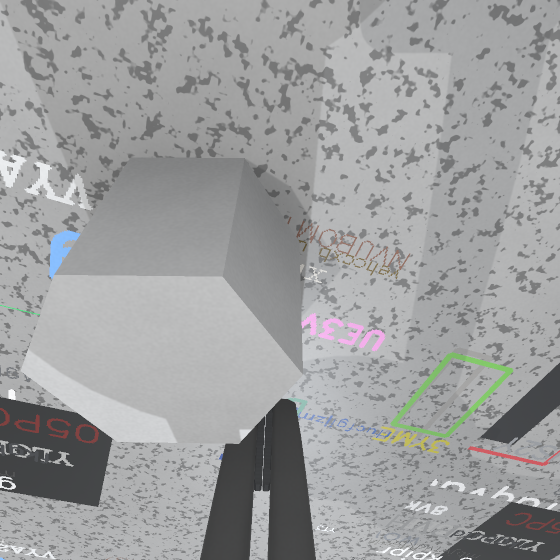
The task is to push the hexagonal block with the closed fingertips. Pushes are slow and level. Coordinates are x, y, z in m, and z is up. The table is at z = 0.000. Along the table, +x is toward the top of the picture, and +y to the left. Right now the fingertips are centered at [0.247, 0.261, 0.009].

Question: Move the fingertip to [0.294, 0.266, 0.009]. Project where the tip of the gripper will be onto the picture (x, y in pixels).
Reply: [242, 281]

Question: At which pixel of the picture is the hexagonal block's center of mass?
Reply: [182, 295]

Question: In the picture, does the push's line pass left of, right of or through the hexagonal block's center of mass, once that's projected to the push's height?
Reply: Right of it

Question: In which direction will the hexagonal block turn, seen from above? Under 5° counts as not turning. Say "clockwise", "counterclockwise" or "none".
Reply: counterclockwise

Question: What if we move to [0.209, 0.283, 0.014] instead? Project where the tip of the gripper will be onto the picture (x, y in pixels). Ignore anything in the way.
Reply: [206, 478]
